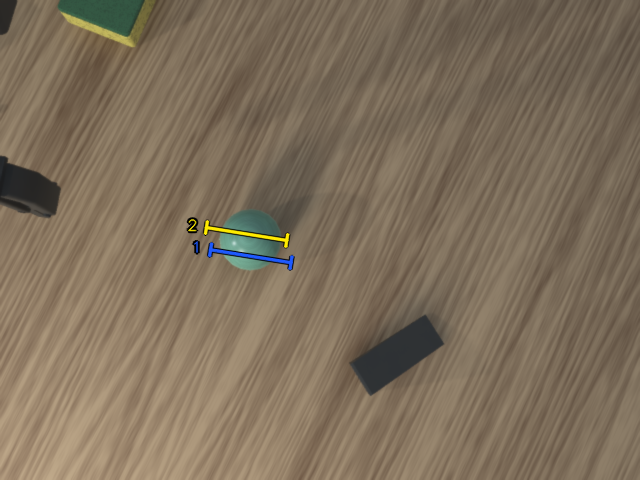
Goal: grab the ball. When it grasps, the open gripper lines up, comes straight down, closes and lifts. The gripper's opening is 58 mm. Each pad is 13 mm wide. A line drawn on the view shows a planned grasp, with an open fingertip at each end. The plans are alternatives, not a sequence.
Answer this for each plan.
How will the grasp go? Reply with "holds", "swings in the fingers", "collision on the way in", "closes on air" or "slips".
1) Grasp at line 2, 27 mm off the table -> holds
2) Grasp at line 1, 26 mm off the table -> holds
